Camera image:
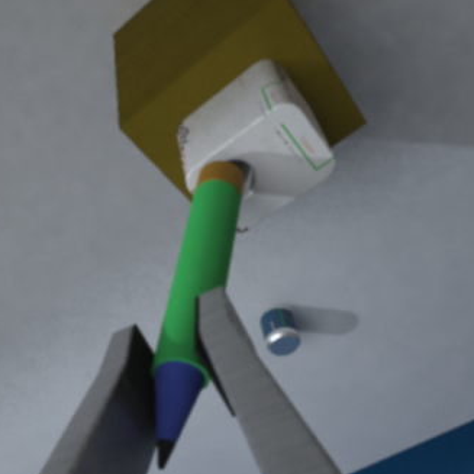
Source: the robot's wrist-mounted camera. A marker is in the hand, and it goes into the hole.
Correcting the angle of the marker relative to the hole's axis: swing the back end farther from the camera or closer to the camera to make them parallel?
Closer

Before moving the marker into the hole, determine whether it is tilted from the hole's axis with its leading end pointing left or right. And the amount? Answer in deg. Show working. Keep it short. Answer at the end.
Leading end at [221, 178]
50 mm back along its center line: [201, 274]
If it were straight, that would be at [243, 262]
The difference has a component of 44.3 px left
At about 3.1 px/mm, that's 44.3 / 3.1 = 14.3 mm
Its back end leans asin(14.3 / 50) = 17° that way, so its leading end points right
Final answer: Right, 17°

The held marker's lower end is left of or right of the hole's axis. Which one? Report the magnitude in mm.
Left, 3.7 mm

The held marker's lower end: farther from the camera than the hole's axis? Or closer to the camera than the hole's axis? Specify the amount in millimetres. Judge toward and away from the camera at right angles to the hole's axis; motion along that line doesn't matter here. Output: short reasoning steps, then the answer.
Leading end at [221, 178], hole at [232, 182]
Gap along the axis ≈ 5.5 mm
Pushed straight in, it lands at [219, 170]
Its miss has a component of 15.2 px closer to the camera
Scale that way ≈ 2.24 px/mm
Offset = 15.2 / 2.24 = 6.8 mm
Final answer: Closer, 6.8 mm

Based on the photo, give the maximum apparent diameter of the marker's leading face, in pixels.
41 px

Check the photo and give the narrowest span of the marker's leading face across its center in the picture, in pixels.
33 px

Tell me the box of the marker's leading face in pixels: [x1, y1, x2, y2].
[201, 161, 242, 194]

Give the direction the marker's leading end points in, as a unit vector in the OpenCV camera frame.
[0.18, -0.78, 0.60]

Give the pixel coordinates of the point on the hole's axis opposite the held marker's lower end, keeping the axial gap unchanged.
[235, 190]

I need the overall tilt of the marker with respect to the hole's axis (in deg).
17°
